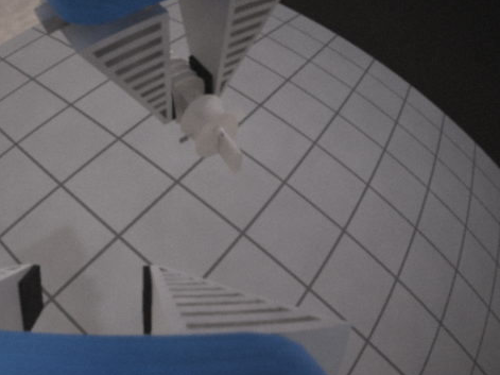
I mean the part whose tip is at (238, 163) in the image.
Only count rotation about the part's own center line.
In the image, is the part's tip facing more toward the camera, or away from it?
Toward
